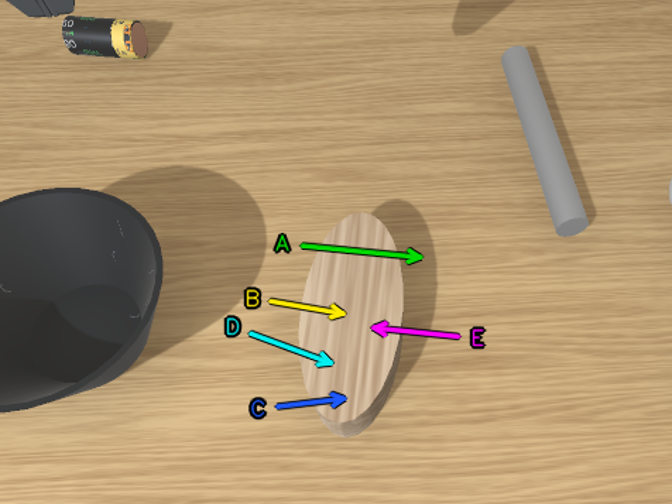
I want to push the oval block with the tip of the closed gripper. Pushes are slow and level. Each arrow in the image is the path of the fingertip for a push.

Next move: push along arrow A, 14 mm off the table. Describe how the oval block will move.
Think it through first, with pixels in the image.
The push goes from (302, 245) to (419, 257).
In the image, it goes mostly right.
The center of mass is at (354, 319).
The push's line passes above the center of mass.
Pushing right, above the center of mass, turns it clockwise.
Answer: It slides, and turns clockwise by about 40° (seen from above).
